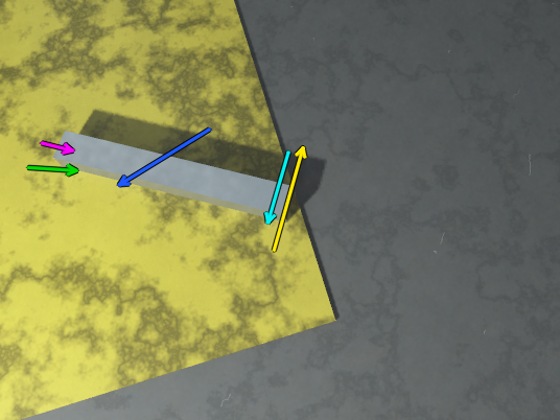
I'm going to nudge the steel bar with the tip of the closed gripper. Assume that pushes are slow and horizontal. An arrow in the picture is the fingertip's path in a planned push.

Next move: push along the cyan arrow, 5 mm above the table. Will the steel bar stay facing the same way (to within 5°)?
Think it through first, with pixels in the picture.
The push goes from (288, 152) to (268, 222).
In the picture, it goes mostly down.
The center of mass is at (174, 176).
The push's line passes right of the center of mass.
Pushing down, right of the center of mass, turns it clockwise.
Answer: No
